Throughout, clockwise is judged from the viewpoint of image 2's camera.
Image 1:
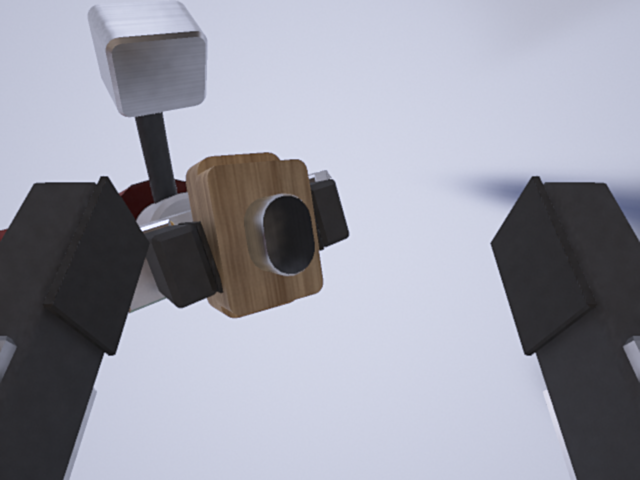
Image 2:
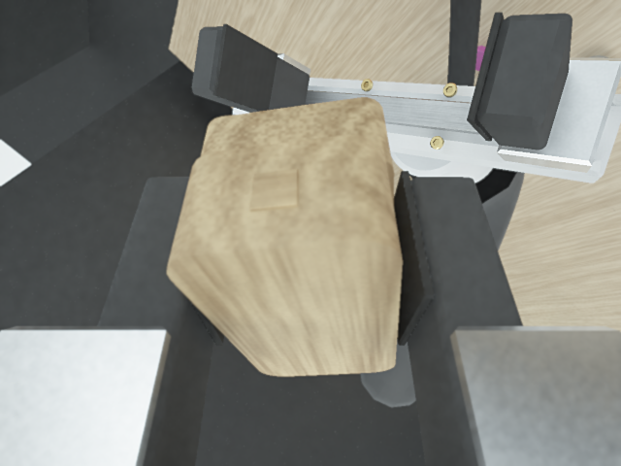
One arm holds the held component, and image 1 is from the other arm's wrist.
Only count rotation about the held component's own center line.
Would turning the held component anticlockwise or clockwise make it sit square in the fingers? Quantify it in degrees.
Clockwise, 9°
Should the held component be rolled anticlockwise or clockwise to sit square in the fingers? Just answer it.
Clockwise
